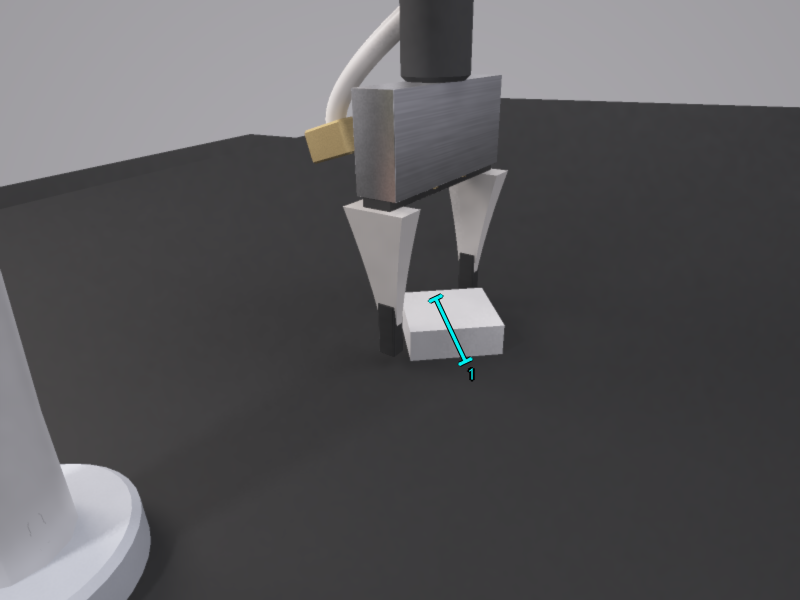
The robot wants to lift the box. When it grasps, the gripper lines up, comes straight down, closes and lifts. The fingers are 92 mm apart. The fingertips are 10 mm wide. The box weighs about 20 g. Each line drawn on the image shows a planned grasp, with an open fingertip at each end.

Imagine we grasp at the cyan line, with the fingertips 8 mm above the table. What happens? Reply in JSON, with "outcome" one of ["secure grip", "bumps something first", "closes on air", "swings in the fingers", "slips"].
{"outcome": "secure grip"}
